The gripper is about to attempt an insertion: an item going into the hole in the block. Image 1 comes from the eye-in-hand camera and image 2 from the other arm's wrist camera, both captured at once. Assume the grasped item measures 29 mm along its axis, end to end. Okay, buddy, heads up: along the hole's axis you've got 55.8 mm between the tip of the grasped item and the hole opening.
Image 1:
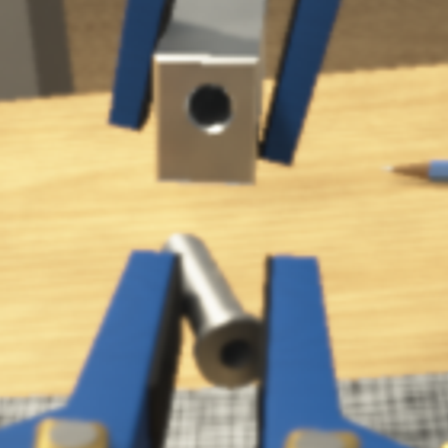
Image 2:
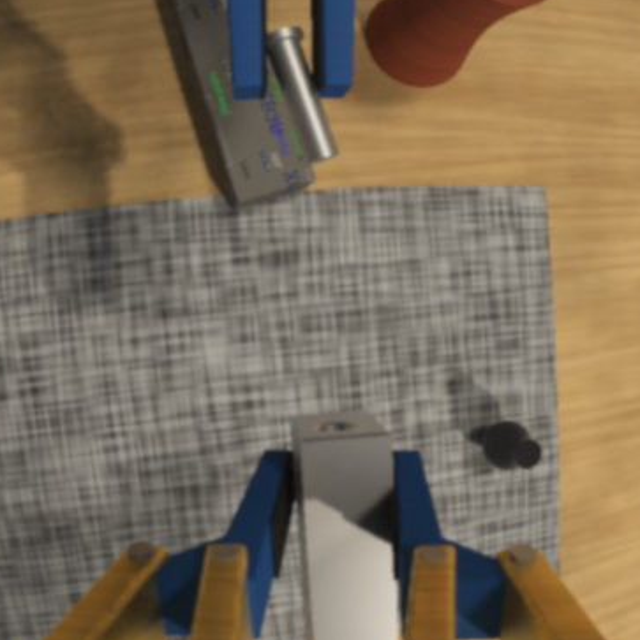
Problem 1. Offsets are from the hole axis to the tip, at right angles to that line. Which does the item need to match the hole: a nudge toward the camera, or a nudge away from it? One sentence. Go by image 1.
It needs a nudge toward the camera.
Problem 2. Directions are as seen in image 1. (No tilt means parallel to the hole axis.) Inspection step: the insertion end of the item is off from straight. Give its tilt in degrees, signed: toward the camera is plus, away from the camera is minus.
-5°
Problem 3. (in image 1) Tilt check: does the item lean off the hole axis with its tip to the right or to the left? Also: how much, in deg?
left, 17 degrees
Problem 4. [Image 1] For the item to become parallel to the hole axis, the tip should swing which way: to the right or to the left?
right
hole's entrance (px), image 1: [210, 107]
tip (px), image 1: [183, 256]
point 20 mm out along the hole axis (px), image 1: [201, 148]
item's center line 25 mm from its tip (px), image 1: [228, 340]
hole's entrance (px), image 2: [335, 426]
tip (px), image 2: [323, 159]
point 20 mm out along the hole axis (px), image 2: [331, 331]
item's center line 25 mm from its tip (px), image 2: [284, 50]
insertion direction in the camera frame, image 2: [0.03, 0.98, 0.19]
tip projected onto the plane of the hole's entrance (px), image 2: [333, 424]
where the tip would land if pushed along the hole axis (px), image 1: [210, 118]
